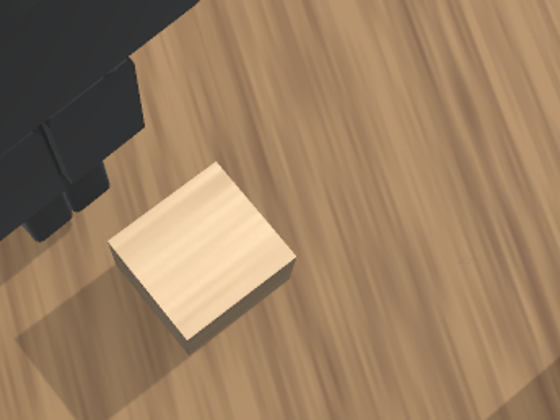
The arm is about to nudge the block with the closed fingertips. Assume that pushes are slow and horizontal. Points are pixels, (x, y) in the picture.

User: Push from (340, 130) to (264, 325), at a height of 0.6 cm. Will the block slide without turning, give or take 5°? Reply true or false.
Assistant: false

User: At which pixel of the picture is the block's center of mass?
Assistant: (202, 260)

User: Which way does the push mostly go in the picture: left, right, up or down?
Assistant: down
